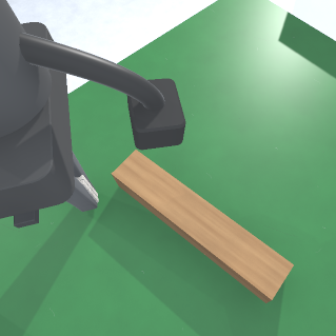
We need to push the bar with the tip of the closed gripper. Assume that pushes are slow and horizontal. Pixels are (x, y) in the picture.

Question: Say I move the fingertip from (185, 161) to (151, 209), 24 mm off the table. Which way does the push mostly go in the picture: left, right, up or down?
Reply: down

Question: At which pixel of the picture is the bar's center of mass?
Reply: (196, 221)

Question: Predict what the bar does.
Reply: It slides, and turns counterclockwise by about 25° (seen from above).
